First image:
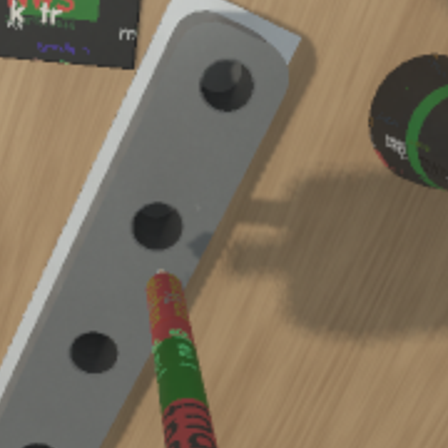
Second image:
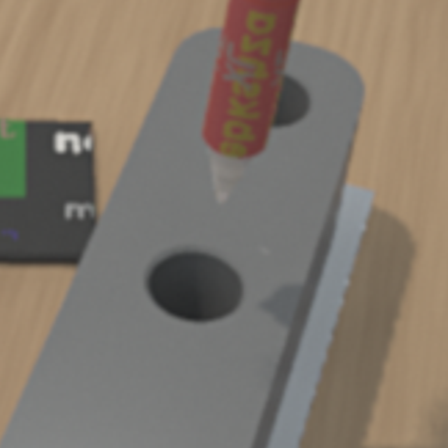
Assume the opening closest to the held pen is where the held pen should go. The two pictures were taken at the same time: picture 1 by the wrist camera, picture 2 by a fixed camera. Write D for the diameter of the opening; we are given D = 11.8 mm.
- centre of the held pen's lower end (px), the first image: (160, 270)
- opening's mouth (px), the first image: (157, 227)
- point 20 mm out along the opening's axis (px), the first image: (159, 259)
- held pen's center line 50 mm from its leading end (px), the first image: (180, 385)
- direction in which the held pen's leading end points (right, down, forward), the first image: [-0.05, -0.27, 0.96]
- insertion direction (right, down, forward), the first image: [0.00, -0.28, 0.96]
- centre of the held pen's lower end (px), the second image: (220, 201)
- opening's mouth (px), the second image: (196, 283)
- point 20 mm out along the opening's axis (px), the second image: (213, 166)
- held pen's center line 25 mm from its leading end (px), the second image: (256, 34)
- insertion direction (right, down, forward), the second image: [-0.09, 0.71, 0.70]
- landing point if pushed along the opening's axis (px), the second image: (204, 303)
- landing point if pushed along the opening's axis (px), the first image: (159, 241)

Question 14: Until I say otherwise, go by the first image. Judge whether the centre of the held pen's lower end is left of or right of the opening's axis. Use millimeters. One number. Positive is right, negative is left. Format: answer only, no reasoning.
0.3

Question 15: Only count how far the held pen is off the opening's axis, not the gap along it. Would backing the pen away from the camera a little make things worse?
Yes

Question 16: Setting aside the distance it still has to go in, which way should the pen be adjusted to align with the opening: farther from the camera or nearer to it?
Nearer
